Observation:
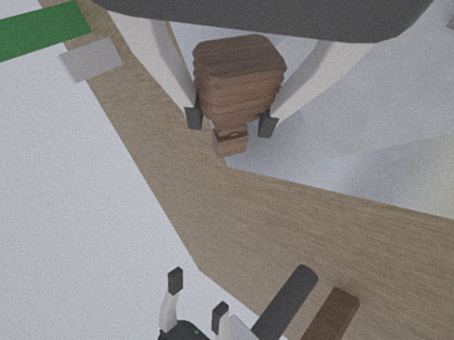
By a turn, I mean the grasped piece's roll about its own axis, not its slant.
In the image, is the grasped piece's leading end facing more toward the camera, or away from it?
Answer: away
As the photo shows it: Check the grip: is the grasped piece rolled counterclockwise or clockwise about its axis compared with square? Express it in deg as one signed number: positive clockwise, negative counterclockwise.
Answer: -26
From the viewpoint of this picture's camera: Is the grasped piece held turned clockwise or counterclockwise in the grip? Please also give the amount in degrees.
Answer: 26° counterclockwise
